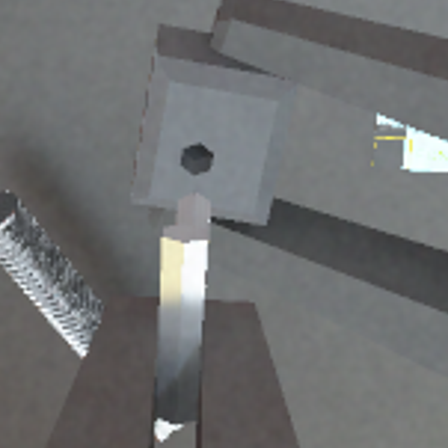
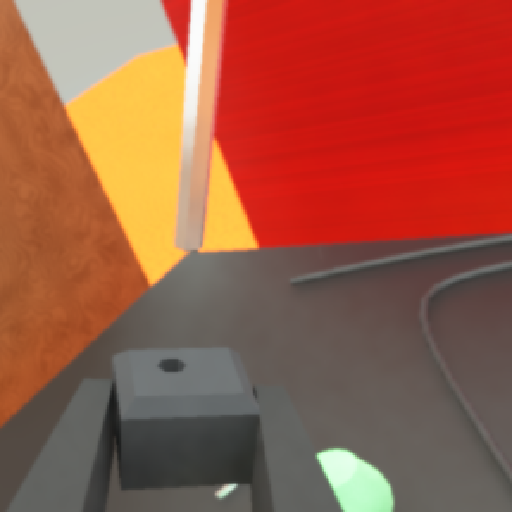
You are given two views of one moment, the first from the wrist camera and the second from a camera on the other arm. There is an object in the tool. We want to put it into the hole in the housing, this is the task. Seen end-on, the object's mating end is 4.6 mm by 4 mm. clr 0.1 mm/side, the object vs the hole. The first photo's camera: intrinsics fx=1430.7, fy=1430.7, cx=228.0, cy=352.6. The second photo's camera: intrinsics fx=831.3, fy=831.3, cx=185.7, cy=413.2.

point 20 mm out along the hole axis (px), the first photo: [194, 221]
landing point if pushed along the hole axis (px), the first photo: [197, 146]
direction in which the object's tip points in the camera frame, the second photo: [-0.08, 0.85, 0.52]
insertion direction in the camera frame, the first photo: [0.00, -0.50, 0.86]
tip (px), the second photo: [188, 247]
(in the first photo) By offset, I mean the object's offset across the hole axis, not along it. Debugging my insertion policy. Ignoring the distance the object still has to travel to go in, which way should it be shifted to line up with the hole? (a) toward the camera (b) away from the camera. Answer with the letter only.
b
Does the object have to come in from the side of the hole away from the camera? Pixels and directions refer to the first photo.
No
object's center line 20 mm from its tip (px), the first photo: [188, 276]
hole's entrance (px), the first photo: [196, 159]
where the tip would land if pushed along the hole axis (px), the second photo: [182, 364]
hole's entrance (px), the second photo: [171, 365]
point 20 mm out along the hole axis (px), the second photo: [176, 248]
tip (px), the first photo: [194, 208]
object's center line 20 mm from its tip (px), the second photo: [200, 107]
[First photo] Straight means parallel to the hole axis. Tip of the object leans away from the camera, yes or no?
Yes
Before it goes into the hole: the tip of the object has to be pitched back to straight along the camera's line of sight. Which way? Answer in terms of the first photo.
Toward the lens
